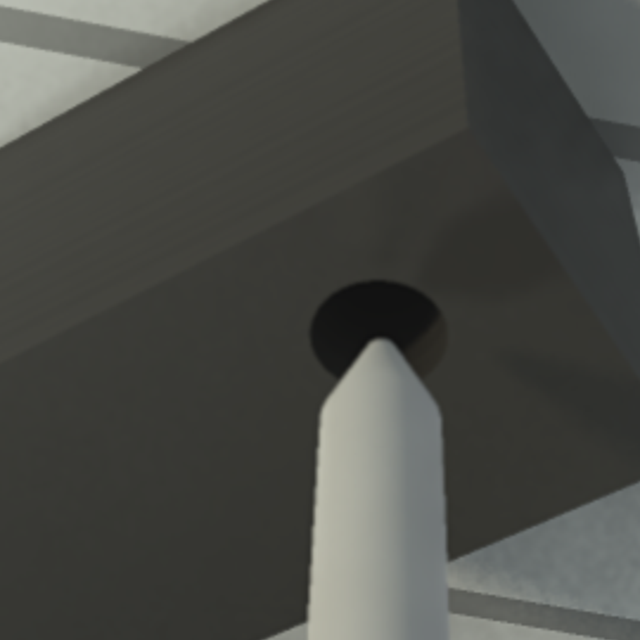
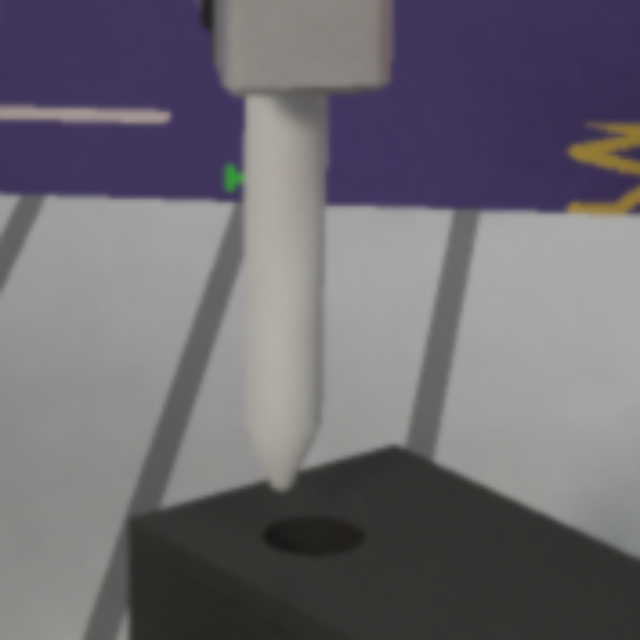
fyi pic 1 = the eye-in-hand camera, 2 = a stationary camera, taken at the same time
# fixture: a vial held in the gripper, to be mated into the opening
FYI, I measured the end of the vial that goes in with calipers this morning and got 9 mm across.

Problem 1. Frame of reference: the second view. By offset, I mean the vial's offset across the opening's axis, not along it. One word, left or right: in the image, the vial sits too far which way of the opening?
left

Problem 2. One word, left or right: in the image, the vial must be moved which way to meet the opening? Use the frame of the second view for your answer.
right
